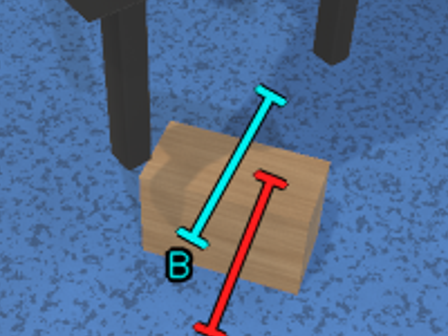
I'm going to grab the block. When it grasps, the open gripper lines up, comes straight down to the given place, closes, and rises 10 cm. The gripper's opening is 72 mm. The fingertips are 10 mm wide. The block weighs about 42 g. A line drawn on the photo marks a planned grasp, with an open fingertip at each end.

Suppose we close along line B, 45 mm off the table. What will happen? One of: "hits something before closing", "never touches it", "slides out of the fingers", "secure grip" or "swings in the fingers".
never touches it
